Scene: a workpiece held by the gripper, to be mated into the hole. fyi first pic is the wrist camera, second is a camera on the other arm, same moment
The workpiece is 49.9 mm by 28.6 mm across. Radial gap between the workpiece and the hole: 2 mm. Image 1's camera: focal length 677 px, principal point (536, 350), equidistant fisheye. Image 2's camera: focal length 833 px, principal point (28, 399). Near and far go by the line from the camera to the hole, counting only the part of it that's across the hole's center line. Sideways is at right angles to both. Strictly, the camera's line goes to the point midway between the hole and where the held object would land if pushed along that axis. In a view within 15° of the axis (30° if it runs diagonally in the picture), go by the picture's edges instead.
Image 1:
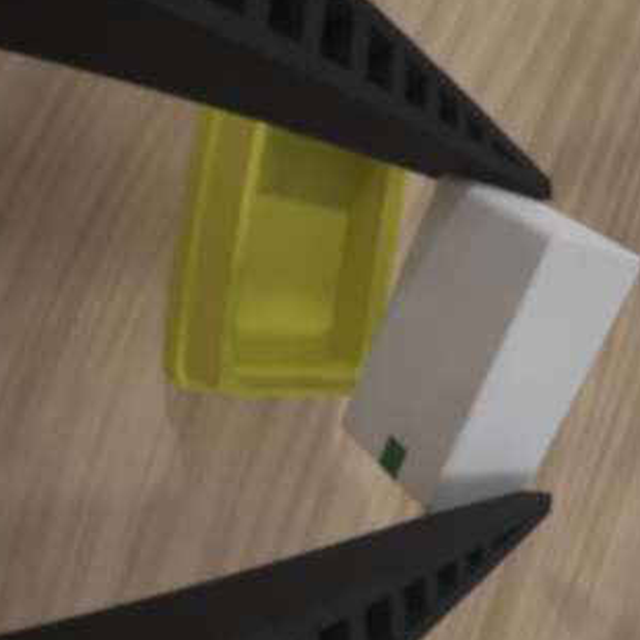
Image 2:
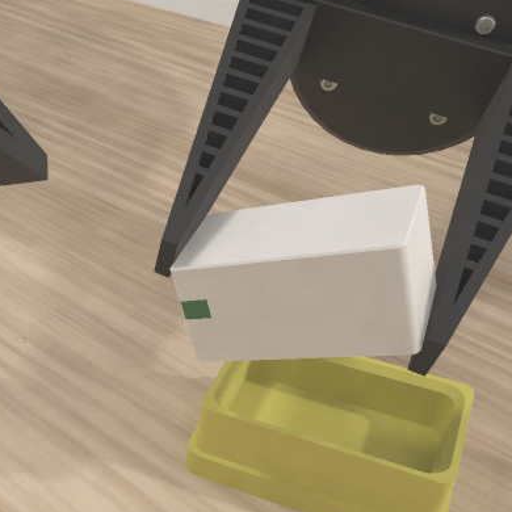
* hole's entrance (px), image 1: (322, 245)
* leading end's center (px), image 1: (440, 310)
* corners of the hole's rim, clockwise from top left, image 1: (280, 93), (402, 136), (364, 379), (235, 378)
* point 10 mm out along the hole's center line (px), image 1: (353, 248)
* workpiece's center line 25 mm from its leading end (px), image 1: (536, 382)
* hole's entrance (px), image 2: (338, 396)
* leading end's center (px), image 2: (313, 325)
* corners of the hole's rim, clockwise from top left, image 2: (255, 334), (458, 390), (439, 471), (217, 402)
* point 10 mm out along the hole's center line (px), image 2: (347, 366)
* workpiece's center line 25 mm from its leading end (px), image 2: (293, 229)
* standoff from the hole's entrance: 25.8 mm
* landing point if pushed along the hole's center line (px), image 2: (292, 407)
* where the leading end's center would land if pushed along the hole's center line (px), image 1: (352, 296)
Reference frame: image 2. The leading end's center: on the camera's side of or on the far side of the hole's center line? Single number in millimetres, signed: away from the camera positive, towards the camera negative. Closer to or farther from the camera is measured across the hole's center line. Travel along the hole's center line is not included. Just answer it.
-9.0
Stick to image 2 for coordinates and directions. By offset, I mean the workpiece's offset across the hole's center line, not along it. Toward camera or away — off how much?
9.0 mm toward the camera.
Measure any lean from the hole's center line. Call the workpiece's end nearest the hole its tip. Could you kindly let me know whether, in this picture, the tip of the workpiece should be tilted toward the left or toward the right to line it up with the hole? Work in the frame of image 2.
The tip should be tilted toward the left.
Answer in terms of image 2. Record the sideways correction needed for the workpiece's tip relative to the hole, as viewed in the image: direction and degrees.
Left, 21°
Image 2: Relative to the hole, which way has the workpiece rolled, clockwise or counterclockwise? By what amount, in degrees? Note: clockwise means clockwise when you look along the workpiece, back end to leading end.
counterclockwise, 1°
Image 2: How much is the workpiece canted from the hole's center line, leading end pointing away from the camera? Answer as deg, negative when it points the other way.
-1
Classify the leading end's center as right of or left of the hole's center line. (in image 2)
left
